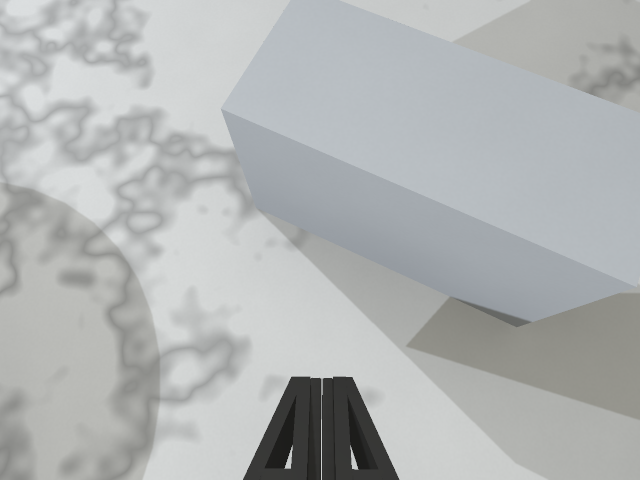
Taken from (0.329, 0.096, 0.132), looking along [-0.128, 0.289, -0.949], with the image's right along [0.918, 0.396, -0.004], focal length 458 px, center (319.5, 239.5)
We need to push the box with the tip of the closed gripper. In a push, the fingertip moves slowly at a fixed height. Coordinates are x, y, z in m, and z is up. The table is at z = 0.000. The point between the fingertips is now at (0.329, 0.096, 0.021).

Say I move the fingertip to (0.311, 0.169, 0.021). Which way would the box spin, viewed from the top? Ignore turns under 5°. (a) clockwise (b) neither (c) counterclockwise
a
